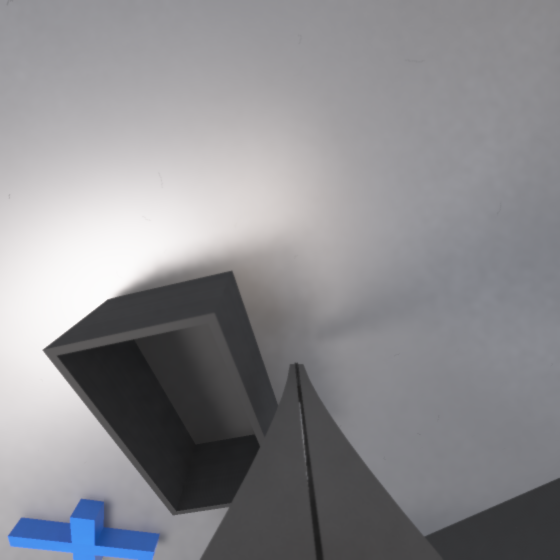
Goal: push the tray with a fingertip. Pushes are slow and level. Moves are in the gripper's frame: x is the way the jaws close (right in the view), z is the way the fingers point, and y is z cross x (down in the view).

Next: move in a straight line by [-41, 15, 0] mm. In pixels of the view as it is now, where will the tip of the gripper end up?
[225, 392]

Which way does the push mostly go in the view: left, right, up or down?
left

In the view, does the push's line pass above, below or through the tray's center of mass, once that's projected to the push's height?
Through it

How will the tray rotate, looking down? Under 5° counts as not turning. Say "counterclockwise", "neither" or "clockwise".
neither

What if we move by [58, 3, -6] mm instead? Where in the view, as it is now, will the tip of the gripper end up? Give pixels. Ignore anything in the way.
[404, 381]

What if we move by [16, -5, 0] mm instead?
[325, 363]

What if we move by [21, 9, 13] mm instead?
[327, 365]

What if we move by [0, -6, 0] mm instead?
[296, 362]

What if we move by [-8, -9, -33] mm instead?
[284, 412]
